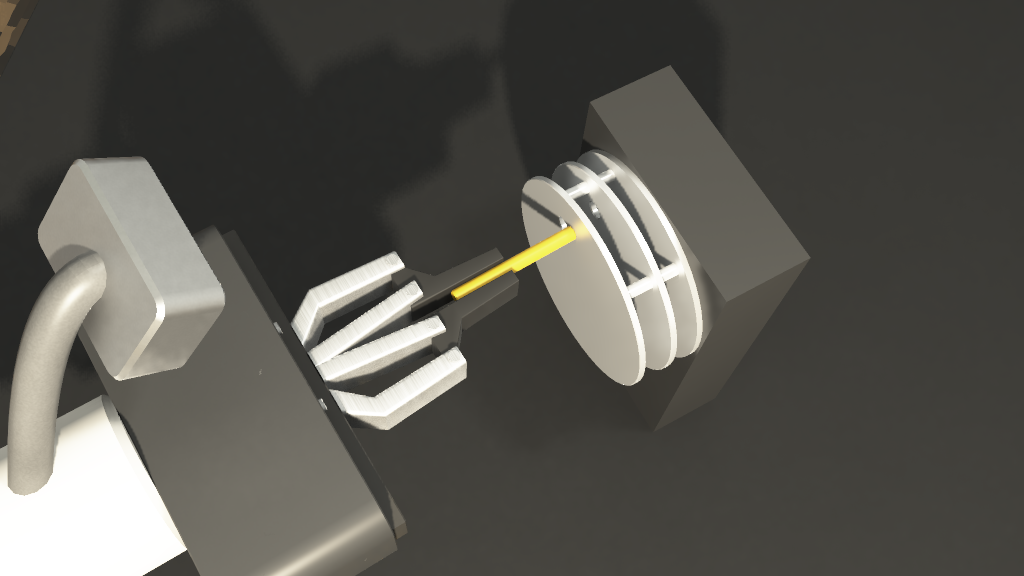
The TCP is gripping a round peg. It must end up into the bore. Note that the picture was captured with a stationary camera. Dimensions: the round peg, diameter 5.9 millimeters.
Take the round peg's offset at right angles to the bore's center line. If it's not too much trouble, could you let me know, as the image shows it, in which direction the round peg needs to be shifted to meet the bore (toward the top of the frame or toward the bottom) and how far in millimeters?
Toward the top of the frame, 4 mm
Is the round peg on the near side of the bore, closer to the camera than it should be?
Yes
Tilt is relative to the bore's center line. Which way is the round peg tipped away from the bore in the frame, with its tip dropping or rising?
rising
